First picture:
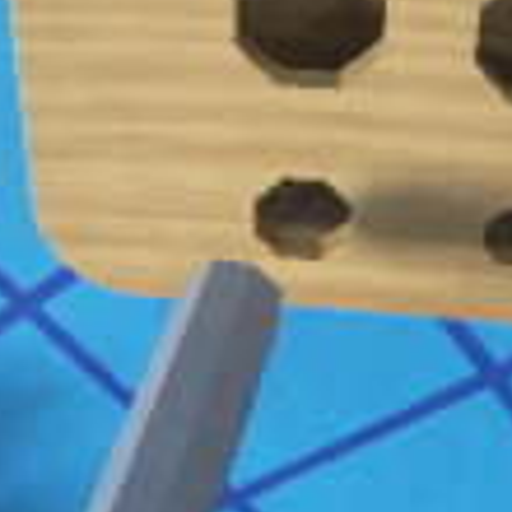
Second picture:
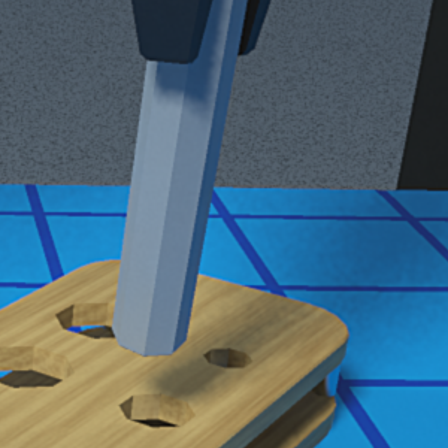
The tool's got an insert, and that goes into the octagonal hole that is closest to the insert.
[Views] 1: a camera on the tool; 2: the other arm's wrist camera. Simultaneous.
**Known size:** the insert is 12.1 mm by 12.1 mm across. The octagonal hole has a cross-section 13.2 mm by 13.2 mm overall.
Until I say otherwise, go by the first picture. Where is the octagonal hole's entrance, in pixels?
(302, 219)

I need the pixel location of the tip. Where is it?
(236, 292)

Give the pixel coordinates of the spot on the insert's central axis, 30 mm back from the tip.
(166, 477)

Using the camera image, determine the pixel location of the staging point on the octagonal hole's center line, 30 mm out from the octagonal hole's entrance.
(289, 359)

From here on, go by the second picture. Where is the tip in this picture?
(148, 337)

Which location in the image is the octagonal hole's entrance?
(157, 410)

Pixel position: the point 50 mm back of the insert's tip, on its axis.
(190, 66)

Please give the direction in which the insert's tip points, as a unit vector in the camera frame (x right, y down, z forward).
[-0.04, 0.76, 0.65]

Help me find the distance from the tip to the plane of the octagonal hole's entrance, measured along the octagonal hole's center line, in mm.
17 mm

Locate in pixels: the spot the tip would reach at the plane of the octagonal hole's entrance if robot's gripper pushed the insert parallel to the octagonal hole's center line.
(139, 425)

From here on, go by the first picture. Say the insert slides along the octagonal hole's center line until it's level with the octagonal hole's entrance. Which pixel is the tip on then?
(248, 218)

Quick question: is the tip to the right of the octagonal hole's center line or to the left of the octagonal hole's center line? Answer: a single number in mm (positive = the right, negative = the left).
-7

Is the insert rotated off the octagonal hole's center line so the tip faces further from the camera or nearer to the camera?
Nearer

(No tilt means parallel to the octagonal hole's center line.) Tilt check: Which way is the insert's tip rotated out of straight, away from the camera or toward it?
The tip is rotated 8° toward the camera.

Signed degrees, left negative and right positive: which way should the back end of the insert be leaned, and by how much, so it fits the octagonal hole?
+9°

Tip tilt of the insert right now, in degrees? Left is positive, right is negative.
-9°

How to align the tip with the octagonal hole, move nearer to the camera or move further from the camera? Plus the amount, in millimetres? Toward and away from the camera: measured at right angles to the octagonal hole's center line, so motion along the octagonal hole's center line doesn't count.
Nearer, 1 mm

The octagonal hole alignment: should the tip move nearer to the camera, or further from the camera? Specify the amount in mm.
Nearer, 1 mm
